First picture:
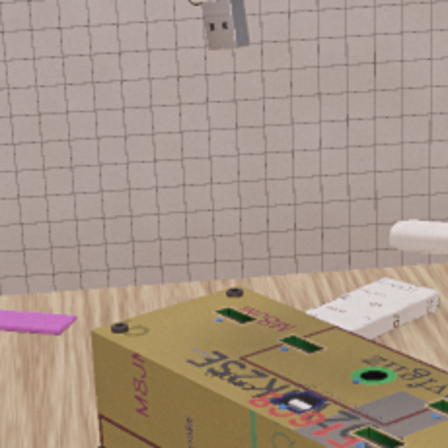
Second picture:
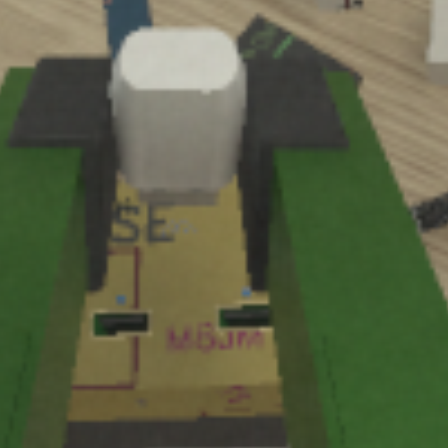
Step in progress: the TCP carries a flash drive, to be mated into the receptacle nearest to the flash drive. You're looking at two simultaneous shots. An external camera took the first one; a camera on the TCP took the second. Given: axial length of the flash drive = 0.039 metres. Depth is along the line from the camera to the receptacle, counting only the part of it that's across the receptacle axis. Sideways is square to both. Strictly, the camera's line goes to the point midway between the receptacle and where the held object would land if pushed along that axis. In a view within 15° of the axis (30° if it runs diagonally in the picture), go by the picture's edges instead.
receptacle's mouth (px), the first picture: [235, 315]
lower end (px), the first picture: [229, 48]
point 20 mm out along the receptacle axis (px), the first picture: [232, 243]
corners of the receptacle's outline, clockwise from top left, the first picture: [213, 311], [228, 306], [258, 319], [242, 324]
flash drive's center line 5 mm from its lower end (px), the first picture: [226, 27]
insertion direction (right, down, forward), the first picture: [0.06, 0.90, 0.44]
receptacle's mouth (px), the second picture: [246, 317]
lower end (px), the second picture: [177, 191]
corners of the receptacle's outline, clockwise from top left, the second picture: [217, 307], [276, 303], [277, 327], [217, 330]
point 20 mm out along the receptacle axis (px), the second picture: [233, 288]
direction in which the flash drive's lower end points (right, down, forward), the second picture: [0.00, 0.44, 0.90]
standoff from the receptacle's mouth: 70 mm
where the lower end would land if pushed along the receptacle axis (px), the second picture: [242, 322]
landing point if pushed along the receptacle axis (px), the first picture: [240, 315]
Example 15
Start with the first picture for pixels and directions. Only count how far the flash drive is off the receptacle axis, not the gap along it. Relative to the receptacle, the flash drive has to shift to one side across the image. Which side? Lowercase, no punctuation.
left
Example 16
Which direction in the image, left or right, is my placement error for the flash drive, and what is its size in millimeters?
Right, 1 mm
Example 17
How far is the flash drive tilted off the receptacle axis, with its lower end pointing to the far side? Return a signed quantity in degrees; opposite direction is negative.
-9.4
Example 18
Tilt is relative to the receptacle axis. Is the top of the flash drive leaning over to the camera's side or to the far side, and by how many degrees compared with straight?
To the far side, 9.4 degrees.
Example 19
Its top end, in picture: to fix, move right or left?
right
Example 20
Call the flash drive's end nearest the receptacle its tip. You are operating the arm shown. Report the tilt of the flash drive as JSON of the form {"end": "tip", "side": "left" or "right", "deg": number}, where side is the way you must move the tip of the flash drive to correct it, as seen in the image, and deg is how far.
{"end": "tip", "side": "left", "deg": 6.5}
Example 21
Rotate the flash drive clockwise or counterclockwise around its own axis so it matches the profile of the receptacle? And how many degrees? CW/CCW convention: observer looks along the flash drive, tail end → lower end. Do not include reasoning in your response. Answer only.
0.0°
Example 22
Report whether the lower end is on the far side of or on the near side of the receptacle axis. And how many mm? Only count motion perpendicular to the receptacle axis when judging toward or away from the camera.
0 mm
